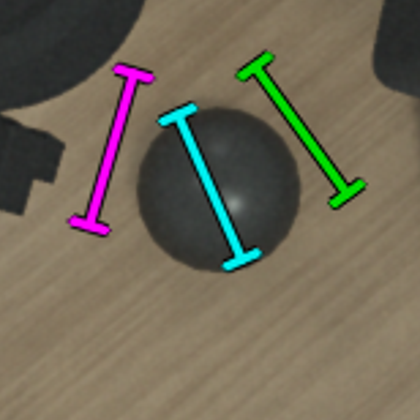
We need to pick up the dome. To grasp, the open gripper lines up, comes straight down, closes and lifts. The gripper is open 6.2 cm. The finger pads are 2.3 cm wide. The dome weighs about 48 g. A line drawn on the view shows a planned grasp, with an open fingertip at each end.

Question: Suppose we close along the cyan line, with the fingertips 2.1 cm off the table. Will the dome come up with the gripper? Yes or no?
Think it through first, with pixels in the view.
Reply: Open fingertips: [177, 114] and [241, 259]
Way in: clear.
The fingers overlap it by 1.3 cm from their tips.
They meet a corner or a slope.
That's too steep for friction to hold.
Answer: No
